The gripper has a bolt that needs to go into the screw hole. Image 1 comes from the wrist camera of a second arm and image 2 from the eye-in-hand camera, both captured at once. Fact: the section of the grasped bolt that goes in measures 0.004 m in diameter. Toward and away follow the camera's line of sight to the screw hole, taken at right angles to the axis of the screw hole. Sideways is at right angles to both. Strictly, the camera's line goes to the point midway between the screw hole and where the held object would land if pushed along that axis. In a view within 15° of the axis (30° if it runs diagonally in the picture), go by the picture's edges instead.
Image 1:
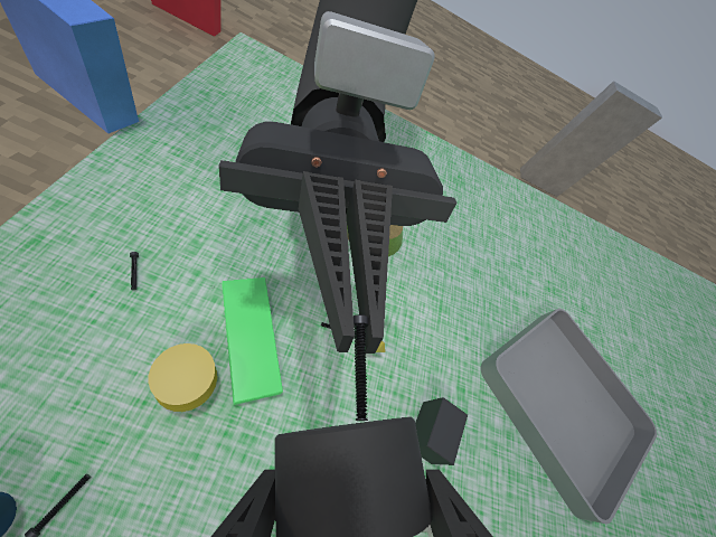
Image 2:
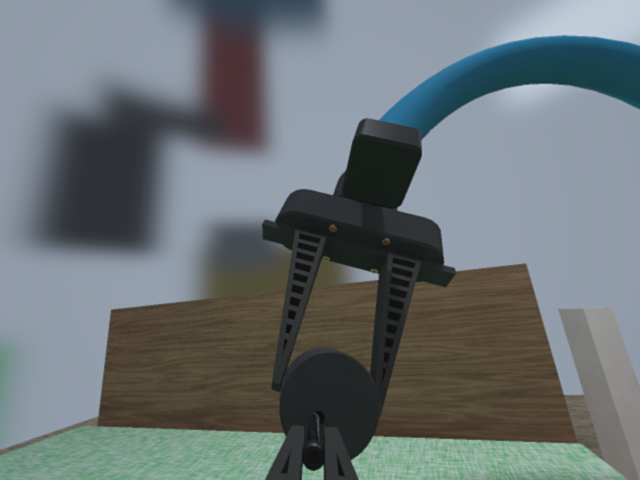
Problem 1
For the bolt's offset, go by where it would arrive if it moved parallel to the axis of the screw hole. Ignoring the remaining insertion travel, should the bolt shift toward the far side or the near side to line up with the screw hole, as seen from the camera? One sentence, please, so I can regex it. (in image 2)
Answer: It should shift toward the far side.
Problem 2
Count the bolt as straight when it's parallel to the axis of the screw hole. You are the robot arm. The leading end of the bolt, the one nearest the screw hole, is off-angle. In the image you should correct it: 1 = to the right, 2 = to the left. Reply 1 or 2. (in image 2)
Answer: 2
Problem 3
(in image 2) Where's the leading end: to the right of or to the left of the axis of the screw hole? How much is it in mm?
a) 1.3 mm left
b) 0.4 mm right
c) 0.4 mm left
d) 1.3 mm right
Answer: a
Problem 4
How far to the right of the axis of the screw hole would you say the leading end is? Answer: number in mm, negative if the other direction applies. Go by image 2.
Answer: -1.3
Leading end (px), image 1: [361, 420]
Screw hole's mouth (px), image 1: [357, 423]
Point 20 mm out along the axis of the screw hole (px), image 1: [349, 355]
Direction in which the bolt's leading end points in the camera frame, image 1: [0.01, 0.87, -0.48]
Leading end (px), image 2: [314, 418]
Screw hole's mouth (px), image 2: [318, 418]
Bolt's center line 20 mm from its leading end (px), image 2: [313, 439]
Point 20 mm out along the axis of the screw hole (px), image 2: [326, 437]
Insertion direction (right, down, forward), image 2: [-0.11, 0.32, 0.94]
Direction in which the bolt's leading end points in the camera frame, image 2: [0.01, 0.30, 0.95]
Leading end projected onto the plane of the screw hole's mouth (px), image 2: [314, 418]
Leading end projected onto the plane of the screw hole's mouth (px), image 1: [362, 422]
